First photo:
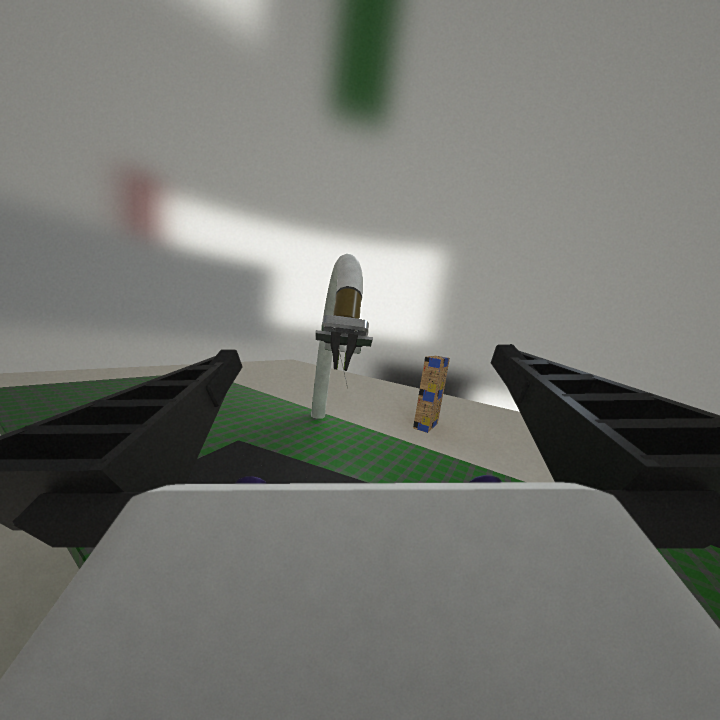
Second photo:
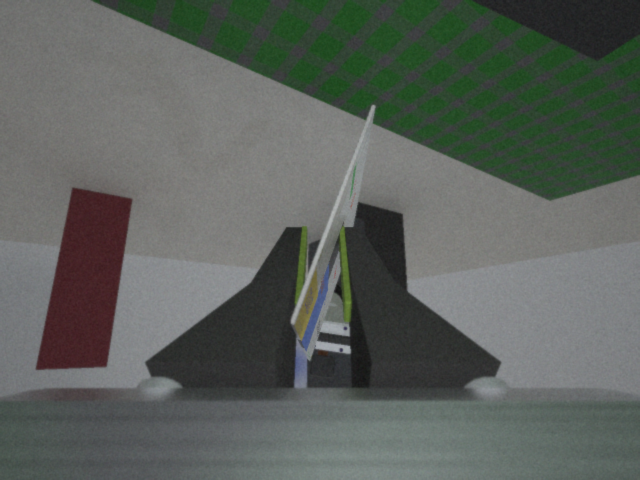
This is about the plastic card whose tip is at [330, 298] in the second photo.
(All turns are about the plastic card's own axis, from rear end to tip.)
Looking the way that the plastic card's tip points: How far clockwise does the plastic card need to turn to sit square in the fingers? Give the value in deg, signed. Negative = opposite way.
-19

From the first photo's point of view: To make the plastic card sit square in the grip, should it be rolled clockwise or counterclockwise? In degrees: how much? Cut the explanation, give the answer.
19° clockwise
